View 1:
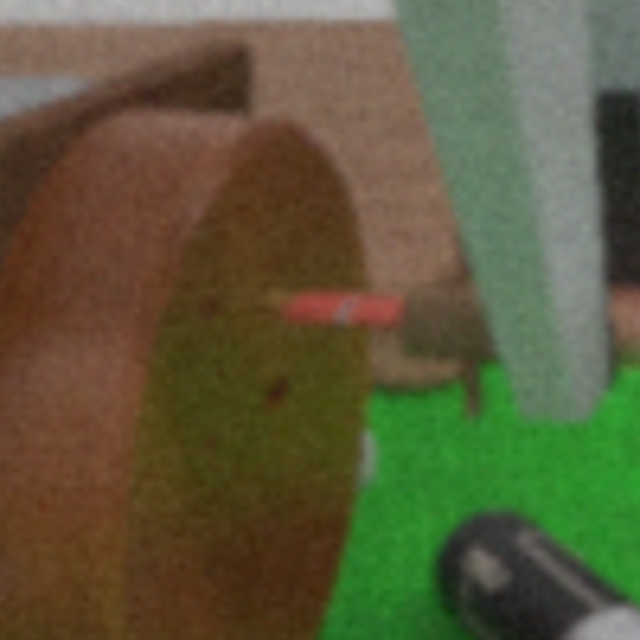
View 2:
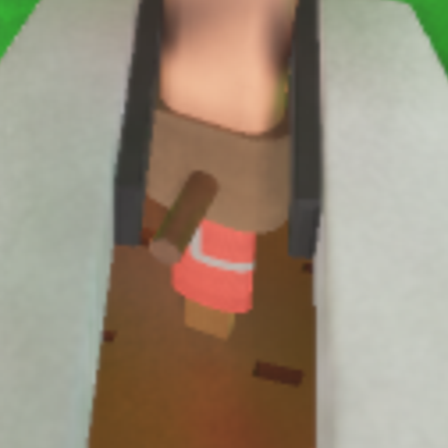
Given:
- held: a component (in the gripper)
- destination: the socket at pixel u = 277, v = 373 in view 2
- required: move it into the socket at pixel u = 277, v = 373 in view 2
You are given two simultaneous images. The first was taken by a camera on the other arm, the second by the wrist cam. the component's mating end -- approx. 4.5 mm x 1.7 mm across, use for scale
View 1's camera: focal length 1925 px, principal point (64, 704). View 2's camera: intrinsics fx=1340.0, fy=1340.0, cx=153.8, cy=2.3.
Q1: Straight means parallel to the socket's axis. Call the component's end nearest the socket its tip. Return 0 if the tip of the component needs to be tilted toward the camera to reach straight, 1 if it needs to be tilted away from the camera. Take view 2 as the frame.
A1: 0
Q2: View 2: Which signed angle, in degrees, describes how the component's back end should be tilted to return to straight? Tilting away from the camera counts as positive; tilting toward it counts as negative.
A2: +7°
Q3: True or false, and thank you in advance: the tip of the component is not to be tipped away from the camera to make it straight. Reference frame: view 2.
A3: True
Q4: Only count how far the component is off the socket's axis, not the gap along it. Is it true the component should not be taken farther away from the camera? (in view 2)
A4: Yes
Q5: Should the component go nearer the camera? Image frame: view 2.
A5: Yes
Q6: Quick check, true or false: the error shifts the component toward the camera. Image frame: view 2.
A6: False
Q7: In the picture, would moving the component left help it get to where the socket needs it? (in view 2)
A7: No
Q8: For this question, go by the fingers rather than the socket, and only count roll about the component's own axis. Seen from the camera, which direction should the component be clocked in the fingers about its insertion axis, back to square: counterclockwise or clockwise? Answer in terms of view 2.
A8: counterclockwise
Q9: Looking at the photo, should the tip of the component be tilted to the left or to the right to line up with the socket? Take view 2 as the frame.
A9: To the right.
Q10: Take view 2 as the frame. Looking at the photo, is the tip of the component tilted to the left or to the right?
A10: To the left.
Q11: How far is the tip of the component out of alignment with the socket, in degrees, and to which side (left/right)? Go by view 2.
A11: 6 degrees, left
